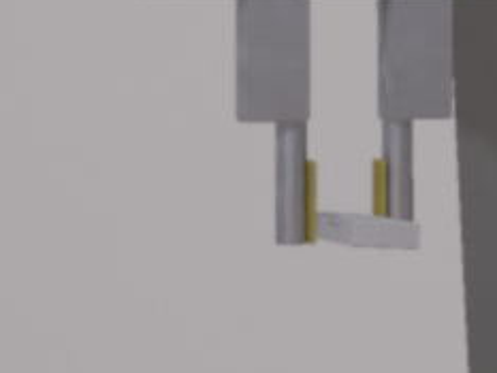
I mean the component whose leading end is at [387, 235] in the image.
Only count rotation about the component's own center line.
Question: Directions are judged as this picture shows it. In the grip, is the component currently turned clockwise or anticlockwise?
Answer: Clockwise
